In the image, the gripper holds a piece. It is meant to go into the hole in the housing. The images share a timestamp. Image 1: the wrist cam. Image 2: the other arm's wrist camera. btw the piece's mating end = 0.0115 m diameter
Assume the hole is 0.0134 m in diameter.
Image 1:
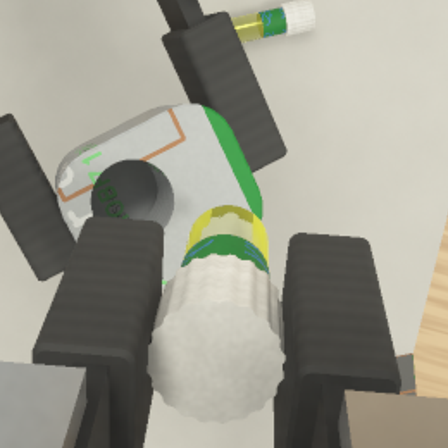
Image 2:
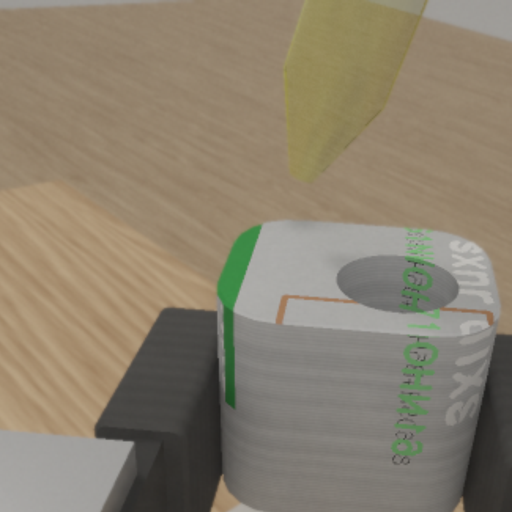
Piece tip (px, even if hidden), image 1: (230, 221)
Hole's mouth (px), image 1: (132, 201)
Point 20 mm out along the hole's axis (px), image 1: (148, 216)
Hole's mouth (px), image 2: (397, 282)
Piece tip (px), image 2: (301, 176)
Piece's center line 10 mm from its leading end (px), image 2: (333, 90)
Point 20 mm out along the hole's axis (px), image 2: (419, 93)
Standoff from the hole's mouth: 7.9 mm
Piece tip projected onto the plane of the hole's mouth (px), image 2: (299, 241)
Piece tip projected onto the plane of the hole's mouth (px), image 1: (220, 215)

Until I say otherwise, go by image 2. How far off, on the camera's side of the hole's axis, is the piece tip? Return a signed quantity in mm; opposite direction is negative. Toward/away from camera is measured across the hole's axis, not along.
-8.8

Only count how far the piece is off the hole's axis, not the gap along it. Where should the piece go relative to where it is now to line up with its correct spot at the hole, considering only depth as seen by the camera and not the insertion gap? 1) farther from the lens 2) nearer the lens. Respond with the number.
2

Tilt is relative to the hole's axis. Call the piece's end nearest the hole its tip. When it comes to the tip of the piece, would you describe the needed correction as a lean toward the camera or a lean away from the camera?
Away

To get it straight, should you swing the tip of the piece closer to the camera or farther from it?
farther

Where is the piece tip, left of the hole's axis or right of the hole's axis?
Left
